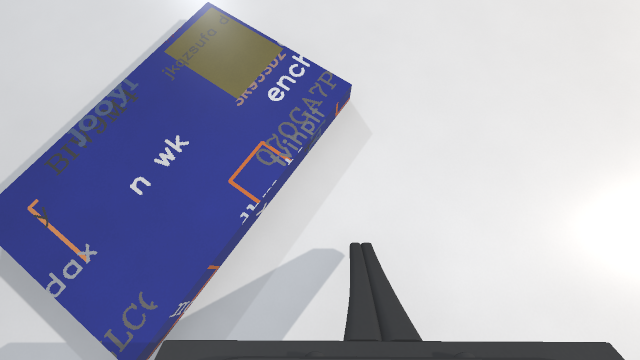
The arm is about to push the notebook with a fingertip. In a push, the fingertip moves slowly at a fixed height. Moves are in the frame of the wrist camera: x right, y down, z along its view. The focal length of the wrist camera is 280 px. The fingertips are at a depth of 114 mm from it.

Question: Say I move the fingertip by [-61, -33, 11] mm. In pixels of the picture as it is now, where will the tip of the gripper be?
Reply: [219, 166]

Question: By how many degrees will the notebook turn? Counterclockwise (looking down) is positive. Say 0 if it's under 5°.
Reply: 0
